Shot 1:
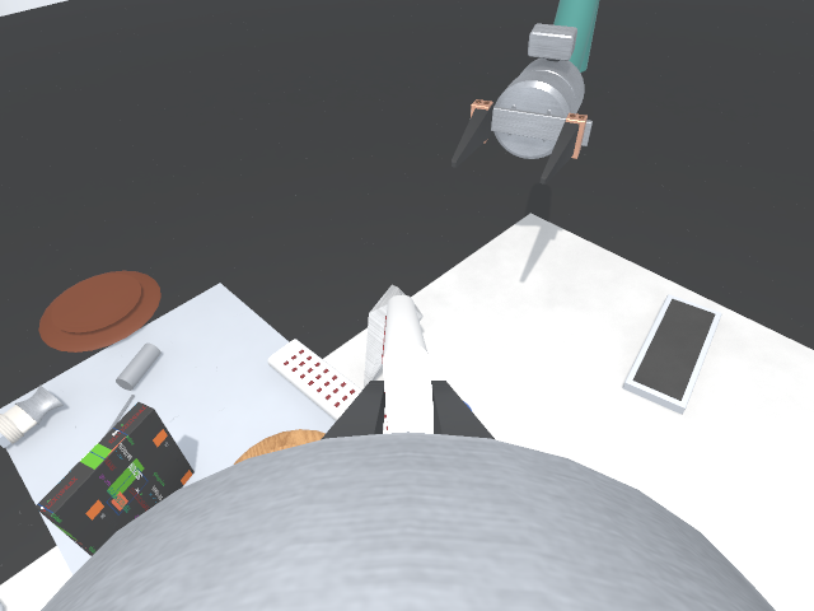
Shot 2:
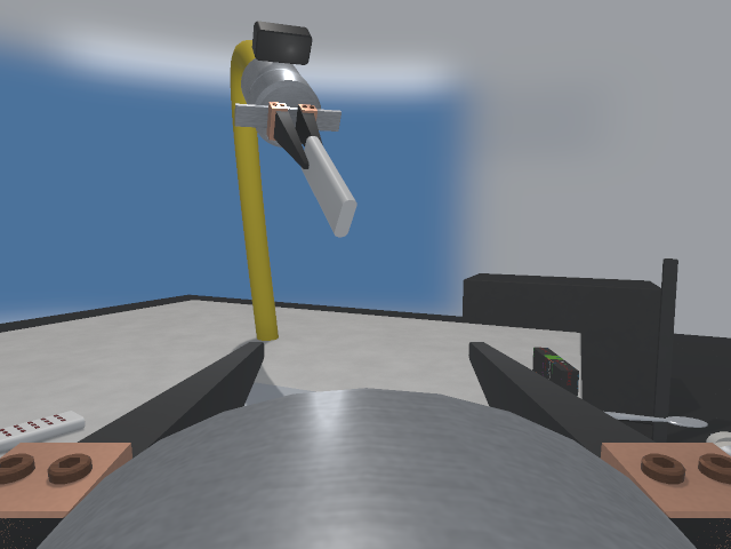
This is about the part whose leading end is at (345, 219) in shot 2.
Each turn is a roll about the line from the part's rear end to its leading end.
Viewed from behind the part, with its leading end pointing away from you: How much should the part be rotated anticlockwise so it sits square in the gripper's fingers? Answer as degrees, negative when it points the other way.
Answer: -4
